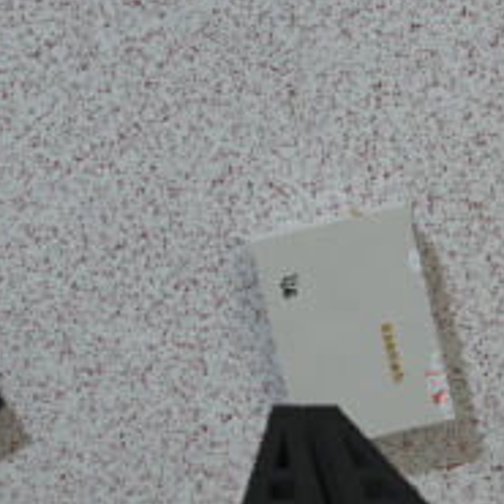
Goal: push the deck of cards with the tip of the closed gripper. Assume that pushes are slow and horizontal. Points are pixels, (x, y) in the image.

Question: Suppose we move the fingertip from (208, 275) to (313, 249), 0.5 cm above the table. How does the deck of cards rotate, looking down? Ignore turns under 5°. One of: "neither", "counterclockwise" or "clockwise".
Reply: clockwise
